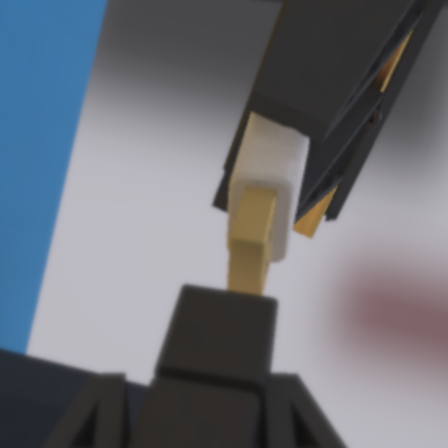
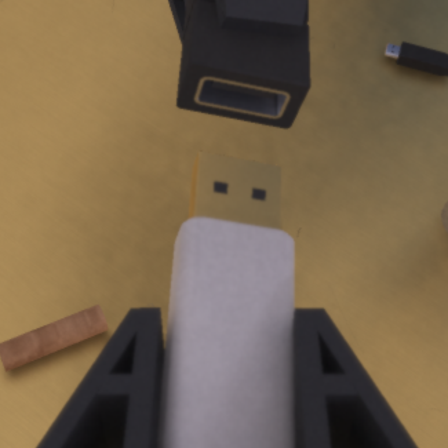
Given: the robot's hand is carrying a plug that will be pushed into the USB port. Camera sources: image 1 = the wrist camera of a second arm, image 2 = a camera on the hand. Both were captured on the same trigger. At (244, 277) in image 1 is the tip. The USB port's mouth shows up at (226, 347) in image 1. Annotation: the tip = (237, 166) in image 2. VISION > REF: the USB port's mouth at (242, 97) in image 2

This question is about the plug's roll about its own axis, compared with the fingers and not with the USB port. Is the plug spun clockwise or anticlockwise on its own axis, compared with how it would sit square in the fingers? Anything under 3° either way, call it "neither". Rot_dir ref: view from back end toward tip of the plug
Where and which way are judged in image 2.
Clockwise
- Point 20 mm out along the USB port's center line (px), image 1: (252, 242)
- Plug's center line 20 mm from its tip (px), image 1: (266, 188)
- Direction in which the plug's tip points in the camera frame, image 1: [-0.20, 0.60, -0.77]
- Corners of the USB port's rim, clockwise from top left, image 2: (204, 78), (287, 94), (277, 116), (197, 100)
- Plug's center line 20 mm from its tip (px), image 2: (231, 293)
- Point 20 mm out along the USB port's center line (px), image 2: (237, 208)
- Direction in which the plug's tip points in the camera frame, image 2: [0.04, -0.81, 0.58]
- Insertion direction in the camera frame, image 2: [0.04, -0.81, 0.58]
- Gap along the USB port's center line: 13 mm
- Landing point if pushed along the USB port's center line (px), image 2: (240, 97)
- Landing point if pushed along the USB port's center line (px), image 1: (226, 349)
